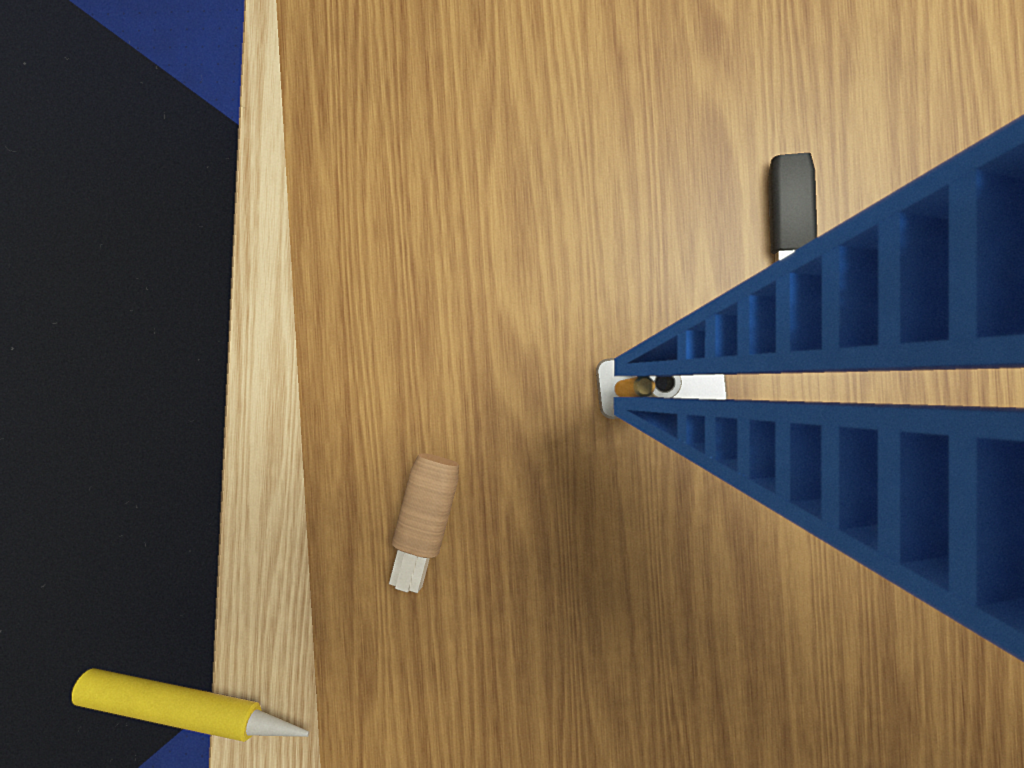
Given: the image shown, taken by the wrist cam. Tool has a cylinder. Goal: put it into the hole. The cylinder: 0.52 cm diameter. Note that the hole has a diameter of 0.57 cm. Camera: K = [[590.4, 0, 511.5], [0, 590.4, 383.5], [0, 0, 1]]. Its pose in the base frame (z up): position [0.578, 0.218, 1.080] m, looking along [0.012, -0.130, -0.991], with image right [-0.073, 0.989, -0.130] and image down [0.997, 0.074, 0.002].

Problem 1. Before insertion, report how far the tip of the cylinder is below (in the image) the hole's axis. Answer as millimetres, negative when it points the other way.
1.8

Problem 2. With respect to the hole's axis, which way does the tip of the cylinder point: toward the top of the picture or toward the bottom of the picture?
Down

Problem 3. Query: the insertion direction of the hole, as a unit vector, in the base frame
[0.00, 0.00, -1.00]

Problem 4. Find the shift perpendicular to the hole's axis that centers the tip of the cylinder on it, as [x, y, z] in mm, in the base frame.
[-2.8, 12.7, 0.0]

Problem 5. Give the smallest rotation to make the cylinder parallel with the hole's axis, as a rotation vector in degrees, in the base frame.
[6, 2, 0]

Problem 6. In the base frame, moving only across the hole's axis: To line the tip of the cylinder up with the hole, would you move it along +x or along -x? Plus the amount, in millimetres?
2.8 mm -x

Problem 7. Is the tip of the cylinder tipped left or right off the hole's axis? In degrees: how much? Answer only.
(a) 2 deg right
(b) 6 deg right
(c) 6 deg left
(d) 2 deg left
c

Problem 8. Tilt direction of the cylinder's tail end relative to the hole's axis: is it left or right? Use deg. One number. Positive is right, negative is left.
6

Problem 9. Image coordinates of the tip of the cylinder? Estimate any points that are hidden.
(622, 388)

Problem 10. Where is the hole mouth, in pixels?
(664, 382)

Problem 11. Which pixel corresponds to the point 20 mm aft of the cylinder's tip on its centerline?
(634, 387)

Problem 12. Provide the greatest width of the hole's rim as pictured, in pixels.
19

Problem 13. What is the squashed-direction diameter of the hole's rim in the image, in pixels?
19

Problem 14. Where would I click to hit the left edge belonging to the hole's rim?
(655, 382)

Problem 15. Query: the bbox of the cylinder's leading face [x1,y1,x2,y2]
[616, 382, 629, 395]

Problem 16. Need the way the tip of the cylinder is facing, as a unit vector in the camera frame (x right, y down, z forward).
[0.03, 0.03, 1.00]

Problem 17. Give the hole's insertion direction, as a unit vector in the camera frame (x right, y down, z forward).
[0.13, 0.00, 0.99]

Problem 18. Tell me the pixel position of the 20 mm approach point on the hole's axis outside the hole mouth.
(674, 382)

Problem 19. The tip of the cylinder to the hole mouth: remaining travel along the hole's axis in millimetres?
Can't tell exactly from nearly end-on: probably 0 to 16 mm. A side view would help.

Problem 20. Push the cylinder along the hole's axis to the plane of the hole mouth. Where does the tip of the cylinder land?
(621, 388)
